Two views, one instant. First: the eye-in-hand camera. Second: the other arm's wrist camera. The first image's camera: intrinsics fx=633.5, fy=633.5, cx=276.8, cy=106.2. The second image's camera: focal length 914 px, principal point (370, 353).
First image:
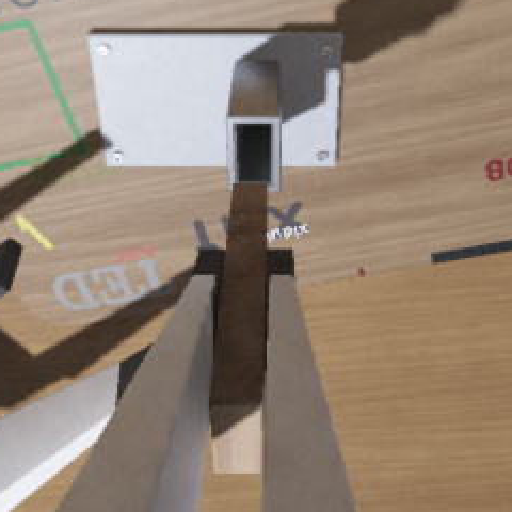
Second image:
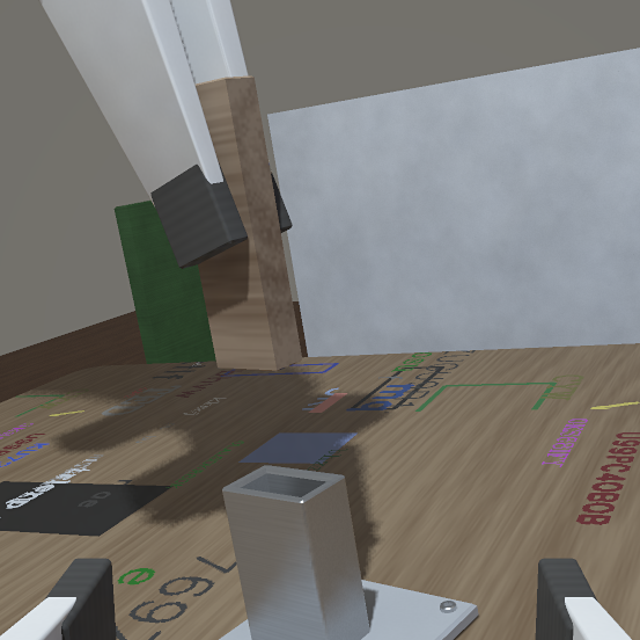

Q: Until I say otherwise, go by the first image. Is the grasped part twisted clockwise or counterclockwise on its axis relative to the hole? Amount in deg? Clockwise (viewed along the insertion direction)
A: 0.0°
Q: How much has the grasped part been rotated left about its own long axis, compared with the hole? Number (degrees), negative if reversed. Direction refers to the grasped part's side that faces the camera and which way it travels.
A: 0.0
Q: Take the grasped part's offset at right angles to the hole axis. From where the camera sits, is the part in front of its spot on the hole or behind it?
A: in front
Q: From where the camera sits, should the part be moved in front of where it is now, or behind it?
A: behind
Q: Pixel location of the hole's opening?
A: (254, 155)
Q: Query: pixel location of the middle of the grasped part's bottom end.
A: (251, 212)
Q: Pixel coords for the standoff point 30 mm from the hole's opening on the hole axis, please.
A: (250, 214)
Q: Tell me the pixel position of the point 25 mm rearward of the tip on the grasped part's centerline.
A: (247, 277)
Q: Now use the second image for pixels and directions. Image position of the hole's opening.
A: (282, 481)
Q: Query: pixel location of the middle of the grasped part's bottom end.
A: (259, 365)
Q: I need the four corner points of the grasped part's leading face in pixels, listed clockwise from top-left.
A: (217, 369), (243, 358), (302, 360), (277, 371)
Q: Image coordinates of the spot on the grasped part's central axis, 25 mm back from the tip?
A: (241, 263)
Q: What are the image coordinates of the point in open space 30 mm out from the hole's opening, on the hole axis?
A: (261, 366)
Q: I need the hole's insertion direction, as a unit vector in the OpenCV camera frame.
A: [0.15, 0.96, 0.23]
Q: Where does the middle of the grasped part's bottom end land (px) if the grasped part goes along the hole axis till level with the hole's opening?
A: (280, 481)
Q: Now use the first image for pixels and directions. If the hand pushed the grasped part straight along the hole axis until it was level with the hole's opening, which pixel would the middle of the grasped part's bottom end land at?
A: (254, 153)
